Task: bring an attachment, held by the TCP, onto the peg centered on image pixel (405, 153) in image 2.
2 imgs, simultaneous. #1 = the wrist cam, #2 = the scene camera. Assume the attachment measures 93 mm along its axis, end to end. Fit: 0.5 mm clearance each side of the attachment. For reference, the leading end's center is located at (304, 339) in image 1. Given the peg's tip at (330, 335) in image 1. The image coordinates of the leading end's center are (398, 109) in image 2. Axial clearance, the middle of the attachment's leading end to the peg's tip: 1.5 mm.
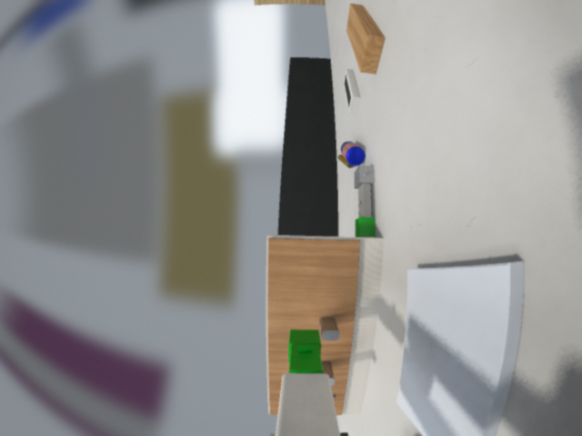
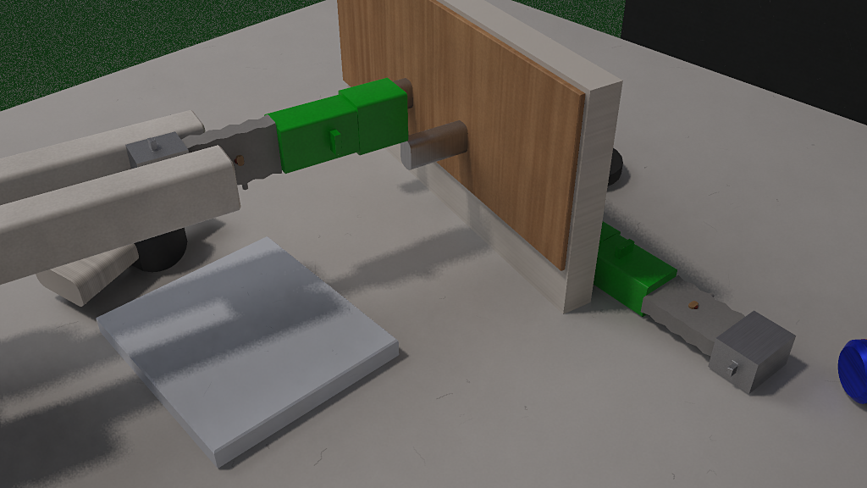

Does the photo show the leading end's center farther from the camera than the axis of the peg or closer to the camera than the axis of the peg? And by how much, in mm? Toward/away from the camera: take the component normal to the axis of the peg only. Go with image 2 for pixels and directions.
8 mm closer
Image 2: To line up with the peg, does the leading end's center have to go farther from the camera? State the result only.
yes
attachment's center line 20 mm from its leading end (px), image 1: (304, 354)
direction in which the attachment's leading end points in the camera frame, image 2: [0.86, -0.31, 0.41]
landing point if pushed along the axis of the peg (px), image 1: (304, 338)
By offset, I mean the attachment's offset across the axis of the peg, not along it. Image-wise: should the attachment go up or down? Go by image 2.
Down
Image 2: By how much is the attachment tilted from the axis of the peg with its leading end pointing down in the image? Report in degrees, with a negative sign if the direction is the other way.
0
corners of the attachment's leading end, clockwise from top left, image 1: (289, 329), (319, 329), (317, 348), (289, 348)
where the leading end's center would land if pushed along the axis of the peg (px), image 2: (401, 108)
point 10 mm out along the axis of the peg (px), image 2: (381, 161)
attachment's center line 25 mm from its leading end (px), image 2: (334, 127)
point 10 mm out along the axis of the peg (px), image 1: (332, 342)
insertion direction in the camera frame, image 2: [0.86, -0.31, 0.41]
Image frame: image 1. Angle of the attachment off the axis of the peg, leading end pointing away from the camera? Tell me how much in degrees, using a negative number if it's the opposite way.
0
